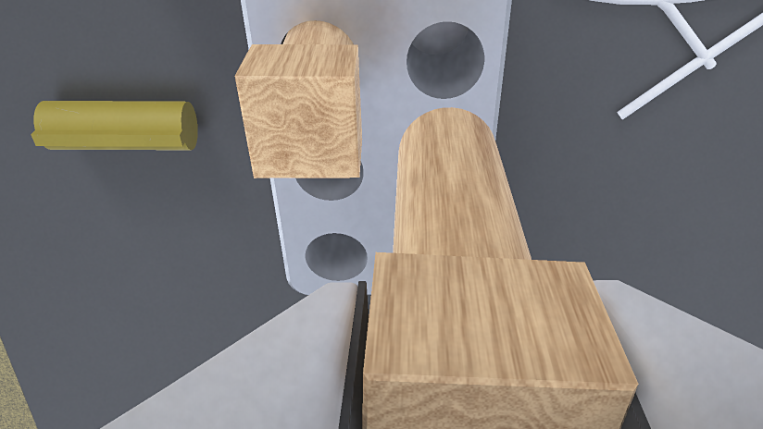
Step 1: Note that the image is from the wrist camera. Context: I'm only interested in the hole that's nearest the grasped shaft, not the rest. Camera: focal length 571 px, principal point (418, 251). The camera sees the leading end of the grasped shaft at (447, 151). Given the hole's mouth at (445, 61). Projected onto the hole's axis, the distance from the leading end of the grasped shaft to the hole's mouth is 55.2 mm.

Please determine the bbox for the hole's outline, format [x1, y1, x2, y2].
[406, 21, 484, 98]
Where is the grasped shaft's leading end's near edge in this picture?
(439, 113)
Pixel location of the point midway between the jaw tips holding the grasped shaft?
(470, 328)
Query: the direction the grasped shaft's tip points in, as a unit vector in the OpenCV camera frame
[-0.01, -0.55, 0.83]
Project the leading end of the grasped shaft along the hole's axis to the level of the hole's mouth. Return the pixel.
(432, 66)
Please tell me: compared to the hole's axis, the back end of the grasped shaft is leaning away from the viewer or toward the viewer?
toward
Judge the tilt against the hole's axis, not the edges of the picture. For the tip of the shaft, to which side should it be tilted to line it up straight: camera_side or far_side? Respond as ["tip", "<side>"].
["tip", "camera_side"]
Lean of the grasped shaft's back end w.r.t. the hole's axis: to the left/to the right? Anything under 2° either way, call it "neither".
neither
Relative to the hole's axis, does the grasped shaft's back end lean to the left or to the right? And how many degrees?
left, 1°
